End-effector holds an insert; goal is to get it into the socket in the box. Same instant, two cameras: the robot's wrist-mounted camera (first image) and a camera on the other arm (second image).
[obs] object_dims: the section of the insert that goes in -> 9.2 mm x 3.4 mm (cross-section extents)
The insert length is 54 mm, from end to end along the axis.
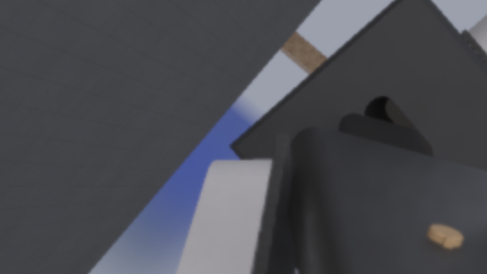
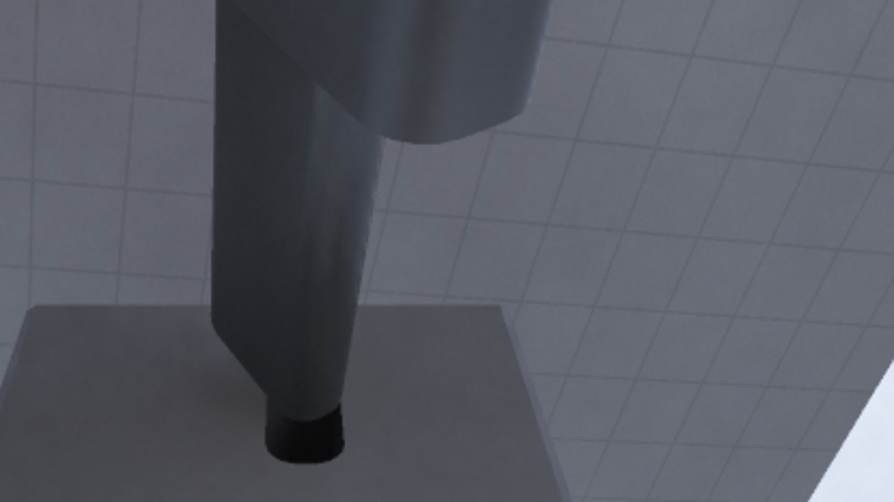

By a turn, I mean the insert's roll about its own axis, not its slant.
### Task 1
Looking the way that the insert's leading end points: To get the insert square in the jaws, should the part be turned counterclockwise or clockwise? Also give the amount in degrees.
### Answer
Counterclockwise, 18°
